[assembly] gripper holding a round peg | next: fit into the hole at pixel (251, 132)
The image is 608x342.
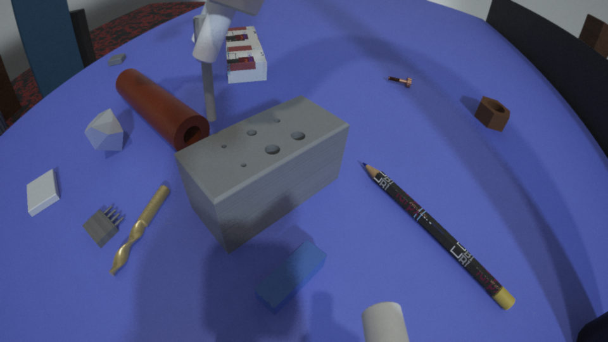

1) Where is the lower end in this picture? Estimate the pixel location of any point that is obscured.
(211, 120)
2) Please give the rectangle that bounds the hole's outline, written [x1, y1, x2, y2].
[246, 129, 256, 135]
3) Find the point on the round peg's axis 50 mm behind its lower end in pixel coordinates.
(203, 21)
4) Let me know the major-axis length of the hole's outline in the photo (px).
10 px
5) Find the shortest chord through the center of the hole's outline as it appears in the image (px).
6 px
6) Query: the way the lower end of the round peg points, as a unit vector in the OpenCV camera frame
[-0.08, 0.75, 0.66]
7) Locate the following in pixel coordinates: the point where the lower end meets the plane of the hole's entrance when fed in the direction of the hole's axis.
(215, 139)
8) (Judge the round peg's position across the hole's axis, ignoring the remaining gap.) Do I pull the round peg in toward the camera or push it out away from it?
Push it out away from the camera, 1.9 mm.
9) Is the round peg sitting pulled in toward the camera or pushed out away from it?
Pulled in toward the camera, 1.9 mm.
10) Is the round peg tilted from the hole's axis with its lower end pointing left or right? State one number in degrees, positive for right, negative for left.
-1
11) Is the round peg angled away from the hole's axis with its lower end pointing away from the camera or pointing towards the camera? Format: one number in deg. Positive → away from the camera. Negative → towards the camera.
-4
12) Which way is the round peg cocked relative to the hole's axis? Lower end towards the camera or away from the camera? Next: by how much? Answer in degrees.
Towards, 4 degrees
